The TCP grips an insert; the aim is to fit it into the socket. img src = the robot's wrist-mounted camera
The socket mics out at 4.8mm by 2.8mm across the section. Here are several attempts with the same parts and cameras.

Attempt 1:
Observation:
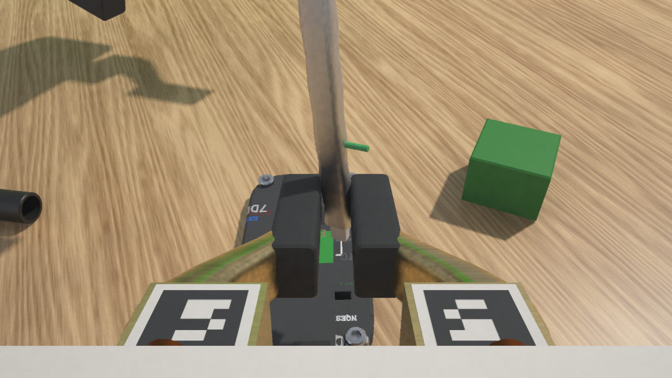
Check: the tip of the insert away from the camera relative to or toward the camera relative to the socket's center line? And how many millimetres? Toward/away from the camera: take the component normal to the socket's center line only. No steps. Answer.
Toward, 1 mm
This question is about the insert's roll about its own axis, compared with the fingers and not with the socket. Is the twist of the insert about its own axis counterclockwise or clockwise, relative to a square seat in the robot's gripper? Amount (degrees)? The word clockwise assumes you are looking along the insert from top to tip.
Clockwise, 25°
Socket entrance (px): (342, 295)
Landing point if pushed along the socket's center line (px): (342, 298)
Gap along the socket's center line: 27 mm

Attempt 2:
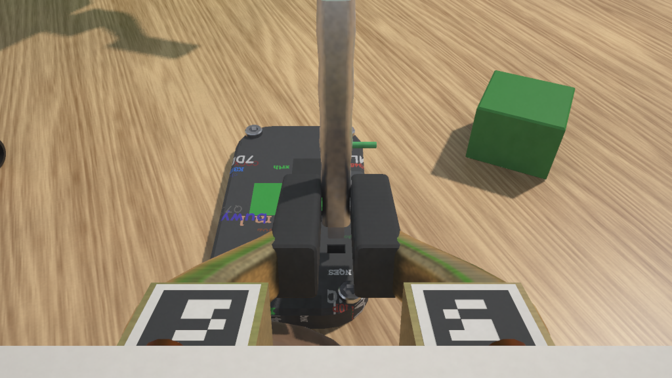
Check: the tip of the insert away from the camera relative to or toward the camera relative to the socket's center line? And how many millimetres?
0 mm
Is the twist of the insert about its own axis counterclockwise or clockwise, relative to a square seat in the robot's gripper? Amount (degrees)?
0°
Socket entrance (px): (336, 248)
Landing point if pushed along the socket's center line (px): (336, 248)
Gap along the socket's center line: 5 mm

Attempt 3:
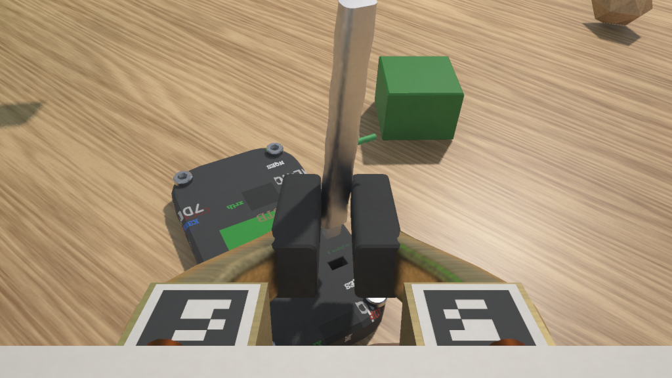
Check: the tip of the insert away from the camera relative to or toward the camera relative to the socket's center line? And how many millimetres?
Away, 1 mm
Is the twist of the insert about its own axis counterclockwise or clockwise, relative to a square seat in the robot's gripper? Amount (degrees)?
Counterclockwise, 29°
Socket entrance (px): (337, 263)
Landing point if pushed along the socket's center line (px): (330, 259)
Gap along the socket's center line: 11 mm

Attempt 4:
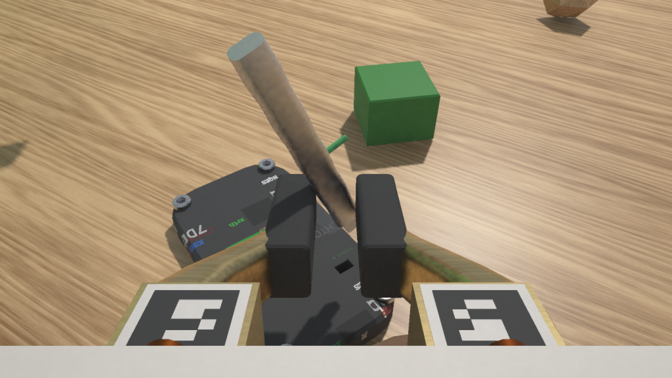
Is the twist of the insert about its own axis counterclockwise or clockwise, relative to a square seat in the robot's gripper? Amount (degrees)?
Counterclockwise, 33°
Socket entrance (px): (344, 266)
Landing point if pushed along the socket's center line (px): (351, 266)
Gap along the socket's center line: 17 mm

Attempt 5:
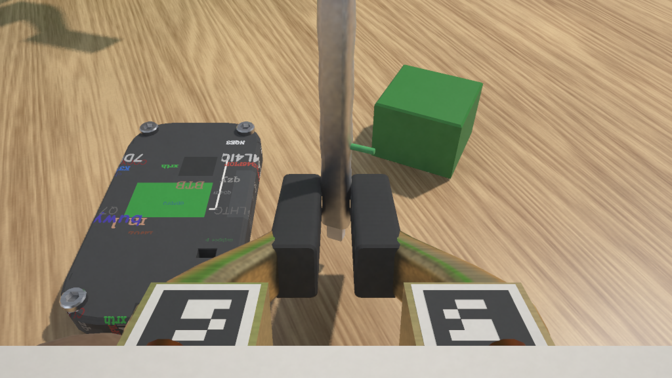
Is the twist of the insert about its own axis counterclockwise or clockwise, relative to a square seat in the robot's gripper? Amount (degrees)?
Clockwise, 22°
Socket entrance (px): (206, 252)
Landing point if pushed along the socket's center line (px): (335, 238)
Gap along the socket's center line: 1 mm

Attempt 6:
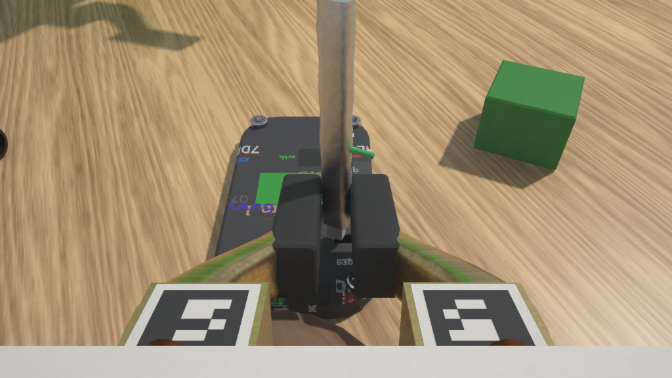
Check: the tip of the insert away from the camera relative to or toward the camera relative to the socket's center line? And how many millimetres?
0 mm
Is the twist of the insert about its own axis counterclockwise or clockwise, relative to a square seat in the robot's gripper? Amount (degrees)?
Clockwise, 25°
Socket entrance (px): (343, 238)
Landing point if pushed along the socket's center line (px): (336, 239)
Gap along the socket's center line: 2 mm

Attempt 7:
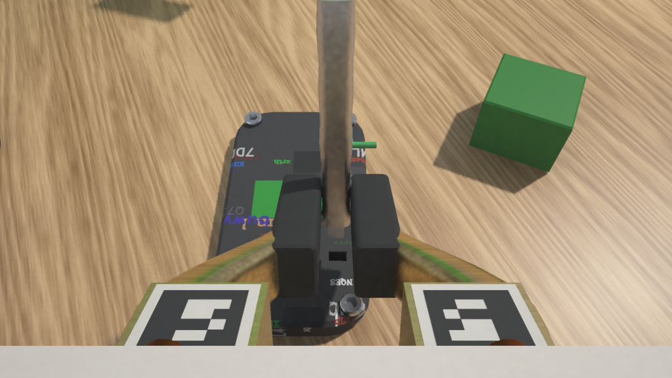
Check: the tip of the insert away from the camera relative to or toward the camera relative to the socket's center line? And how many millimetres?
Away, 1 mm
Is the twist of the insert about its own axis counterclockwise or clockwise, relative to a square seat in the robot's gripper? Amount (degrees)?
0°
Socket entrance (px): (337, 256)
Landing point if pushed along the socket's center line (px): (335, 251)
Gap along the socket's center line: 9 mm

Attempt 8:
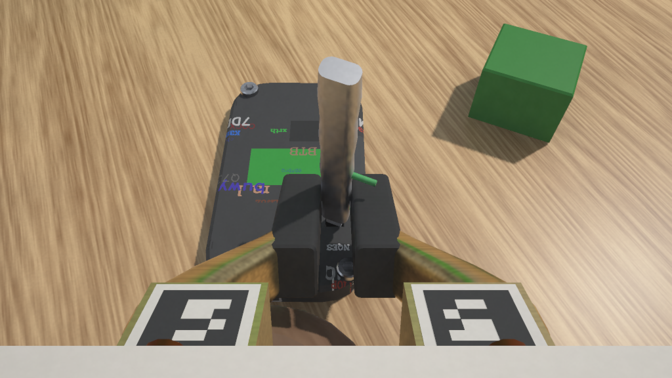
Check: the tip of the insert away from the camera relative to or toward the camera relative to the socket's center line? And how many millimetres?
0 mm
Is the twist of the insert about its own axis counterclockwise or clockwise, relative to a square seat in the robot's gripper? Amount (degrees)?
Clockwise, 22°
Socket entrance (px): (334, 222)
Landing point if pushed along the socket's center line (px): (335, 222)
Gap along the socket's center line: 0 mm
